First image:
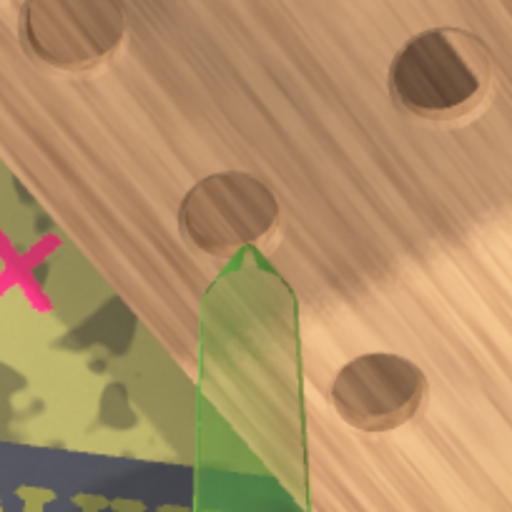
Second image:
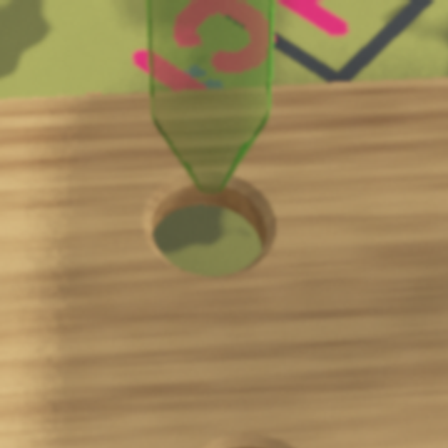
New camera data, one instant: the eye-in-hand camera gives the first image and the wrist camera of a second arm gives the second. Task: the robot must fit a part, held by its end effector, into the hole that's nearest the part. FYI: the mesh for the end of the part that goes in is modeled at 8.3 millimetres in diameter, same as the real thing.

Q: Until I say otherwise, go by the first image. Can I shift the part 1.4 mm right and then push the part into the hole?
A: Not yet. That move goes the wrong way. Tilt the part's tail end 7.0° to the near side, pivoting on its leading end. Shift the part 1.4 mm left. Then push it straight in.
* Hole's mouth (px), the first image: (232, 220)
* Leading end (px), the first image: (248, 253)
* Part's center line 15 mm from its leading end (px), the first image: (250, 372)
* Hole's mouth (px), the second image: (209, 223)
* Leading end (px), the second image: (210, 183)
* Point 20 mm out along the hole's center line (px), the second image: (240, 31)
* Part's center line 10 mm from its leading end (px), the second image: (210, 79)
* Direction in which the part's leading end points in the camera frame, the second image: [0.07, 0.50, 0.86]
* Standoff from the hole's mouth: 6.1 mm
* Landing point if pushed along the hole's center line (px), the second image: (202, 236)
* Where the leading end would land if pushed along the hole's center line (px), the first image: (247, 219)
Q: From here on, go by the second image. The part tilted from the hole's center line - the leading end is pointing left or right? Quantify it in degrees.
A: 6.3° right
